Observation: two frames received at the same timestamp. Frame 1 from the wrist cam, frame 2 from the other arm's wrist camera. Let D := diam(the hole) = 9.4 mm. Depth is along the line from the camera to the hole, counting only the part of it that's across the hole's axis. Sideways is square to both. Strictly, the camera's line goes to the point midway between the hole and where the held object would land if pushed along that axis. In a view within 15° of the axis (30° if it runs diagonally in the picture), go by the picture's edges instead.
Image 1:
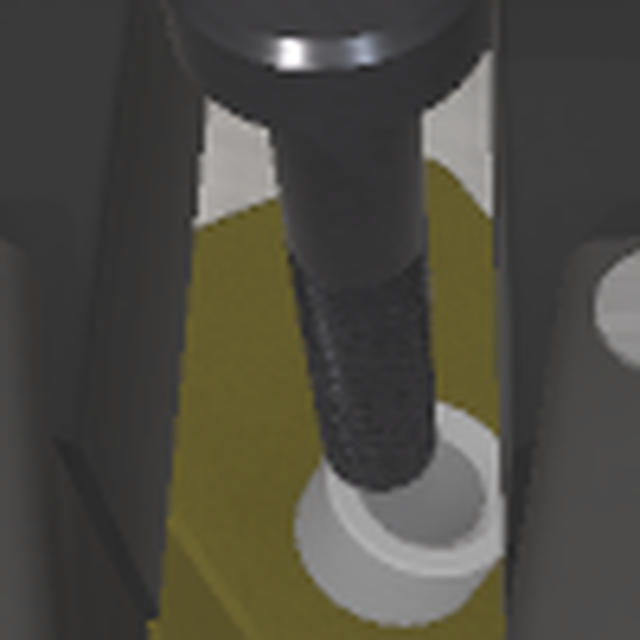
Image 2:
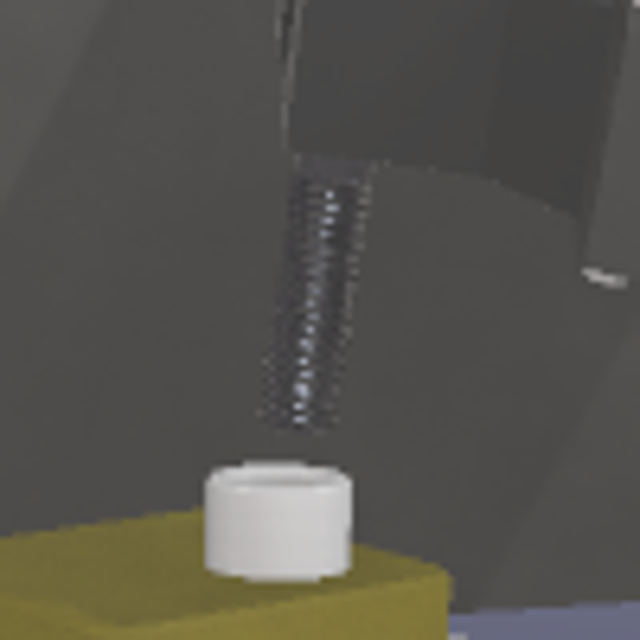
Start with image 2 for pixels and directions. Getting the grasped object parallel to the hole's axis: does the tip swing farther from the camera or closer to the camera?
closer
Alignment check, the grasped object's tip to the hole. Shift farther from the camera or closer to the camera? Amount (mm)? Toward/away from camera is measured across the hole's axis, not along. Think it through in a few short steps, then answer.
Image 2: tip at [297, 418], hole at [278, 476]
Image 1: tip at [379, 442], hole at [428, 482]
Let g be the gap along the axis, d the offset away from image 2's camera, and s the offset to the right in image 2
s ≈ 1.9 mm
In image 2 it looks 6.0 mm out along the axis: 0.98 g + 0.19 d = 6.0
In image 1 it looks -4.2 mm across the axis (right is positive): 0.9 d + 0.44 s = -4.2
Solving: g = 7.2 mm, d = -5.6 mm
Answer: farther, 5.6 mm
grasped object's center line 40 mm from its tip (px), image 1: [341, 93]
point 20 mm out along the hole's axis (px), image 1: [521, 337]
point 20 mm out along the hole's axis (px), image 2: [281, 285]
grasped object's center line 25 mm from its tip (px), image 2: [329, 193]
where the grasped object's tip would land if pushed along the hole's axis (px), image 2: [296, 487]
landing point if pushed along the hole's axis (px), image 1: [351, 490]
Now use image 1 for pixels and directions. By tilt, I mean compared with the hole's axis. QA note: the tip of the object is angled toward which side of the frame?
Right
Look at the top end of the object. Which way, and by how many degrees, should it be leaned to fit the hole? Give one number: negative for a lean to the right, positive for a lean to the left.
-14°
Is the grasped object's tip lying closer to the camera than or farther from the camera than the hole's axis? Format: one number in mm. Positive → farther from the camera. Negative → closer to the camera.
-4.0
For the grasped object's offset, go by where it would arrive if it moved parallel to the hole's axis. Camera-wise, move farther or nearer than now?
Farther
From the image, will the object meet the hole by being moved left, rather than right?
No
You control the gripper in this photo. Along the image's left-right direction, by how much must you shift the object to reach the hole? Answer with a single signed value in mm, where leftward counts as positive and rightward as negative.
-4.4 mm
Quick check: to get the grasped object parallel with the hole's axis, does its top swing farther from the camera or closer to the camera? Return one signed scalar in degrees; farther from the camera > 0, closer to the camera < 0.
14
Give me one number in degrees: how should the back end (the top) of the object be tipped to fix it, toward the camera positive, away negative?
-14°
